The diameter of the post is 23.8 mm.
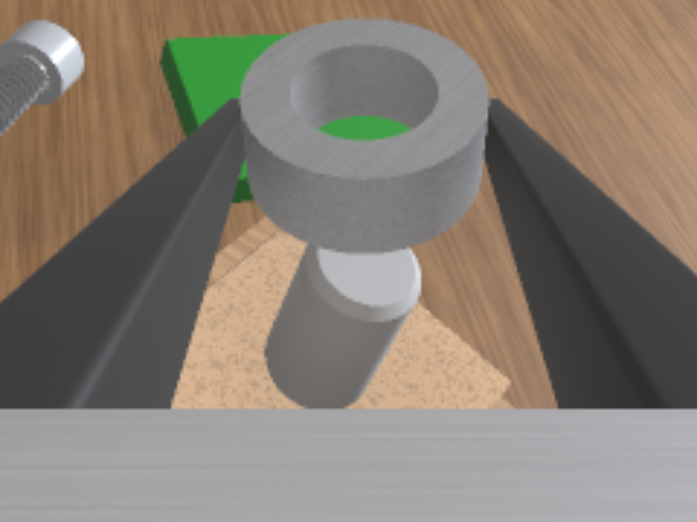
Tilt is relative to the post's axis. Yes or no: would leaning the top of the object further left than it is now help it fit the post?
no
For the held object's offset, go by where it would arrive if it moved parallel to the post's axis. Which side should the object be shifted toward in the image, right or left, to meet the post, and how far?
Right, 8 mm
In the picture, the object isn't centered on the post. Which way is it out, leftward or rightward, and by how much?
Leftward, 8 mm
